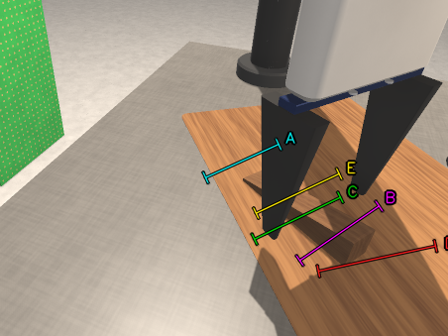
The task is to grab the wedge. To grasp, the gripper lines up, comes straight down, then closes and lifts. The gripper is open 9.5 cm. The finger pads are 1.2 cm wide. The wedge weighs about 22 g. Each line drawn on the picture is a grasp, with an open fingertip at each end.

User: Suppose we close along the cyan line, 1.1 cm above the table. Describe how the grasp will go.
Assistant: The fingers miss it, and close on air.
